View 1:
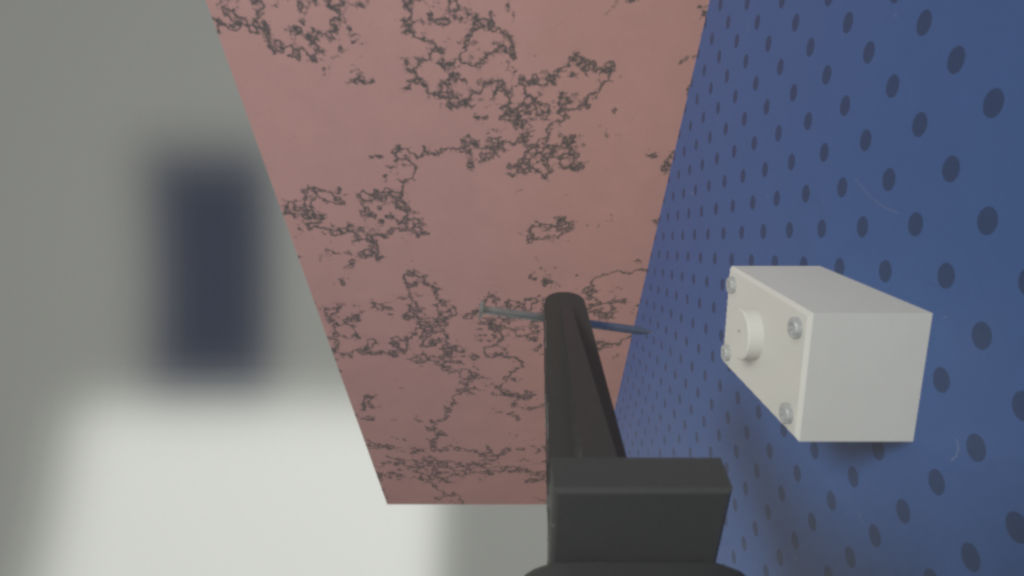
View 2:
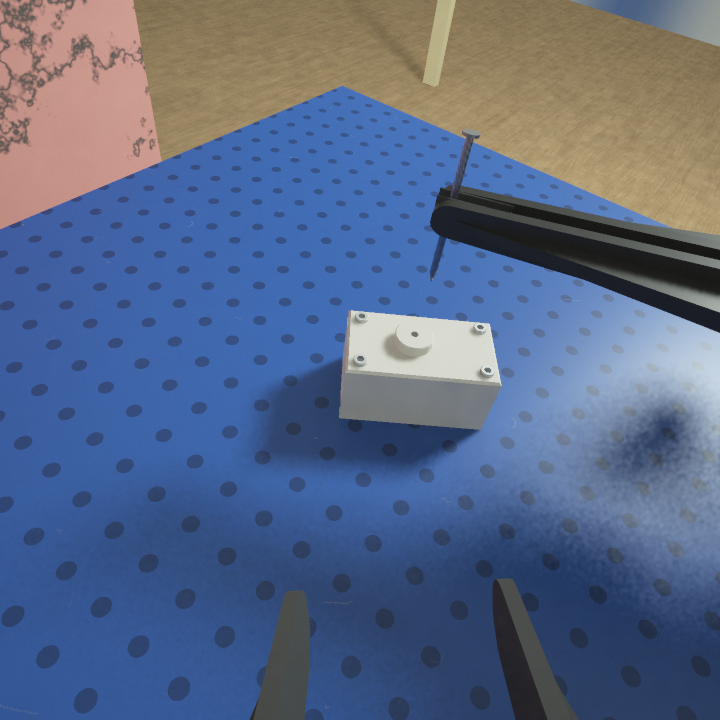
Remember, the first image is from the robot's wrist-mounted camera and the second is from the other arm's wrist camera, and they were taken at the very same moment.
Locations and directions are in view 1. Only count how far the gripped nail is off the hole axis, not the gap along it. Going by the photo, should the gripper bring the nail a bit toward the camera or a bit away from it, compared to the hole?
A bit away from the camera, 1 mm.
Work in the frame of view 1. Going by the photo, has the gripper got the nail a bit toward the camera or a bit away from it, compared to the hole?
A bit toward the camera, 1 mm.
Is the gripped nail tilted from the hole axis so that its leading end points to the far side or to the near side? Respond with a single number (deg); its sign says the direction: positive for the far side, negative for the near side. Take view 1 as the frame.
5
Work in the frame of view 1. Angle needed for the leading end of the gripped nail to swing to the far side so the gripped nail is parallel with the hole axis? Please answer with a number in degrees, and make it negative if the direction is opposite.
-5
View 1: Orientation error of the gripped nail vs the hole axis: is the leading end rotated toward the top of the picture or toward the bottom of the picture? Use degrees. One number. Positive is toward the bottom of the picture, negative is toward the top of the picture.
7
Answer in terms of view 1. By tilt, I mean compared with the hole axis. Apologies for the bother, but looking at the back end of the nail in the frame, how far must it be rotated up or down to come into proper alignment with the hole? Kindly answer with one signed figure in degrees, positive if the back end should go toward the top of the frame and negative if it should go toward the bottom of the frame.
-7°
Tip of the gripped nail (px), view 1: [652, 332]
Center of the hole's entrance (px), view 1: [739, 334]
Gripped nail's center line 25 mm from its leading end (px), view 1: [572, 321]
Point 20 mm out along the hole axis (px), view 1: [673, 334]
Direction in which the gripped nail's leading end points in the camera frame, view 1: [0.99, 0.13, 0.08]
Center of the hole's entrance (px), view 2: [414, 334]
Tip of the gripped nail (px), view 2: [430, 281]
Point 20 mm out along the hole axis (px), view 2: [424, 296]
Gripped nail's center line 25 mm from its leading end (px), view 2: [448, 218]
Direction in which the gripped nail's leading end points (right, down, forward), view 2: [-0.15, 0.76, 0.63]
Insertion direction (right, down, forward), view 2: [-0.11, 0.66, 0.74]
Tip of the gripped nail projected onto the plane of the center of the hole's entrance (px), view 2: [417, 332]
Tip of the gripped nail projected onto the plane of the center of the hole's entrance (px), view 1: [740, 332]
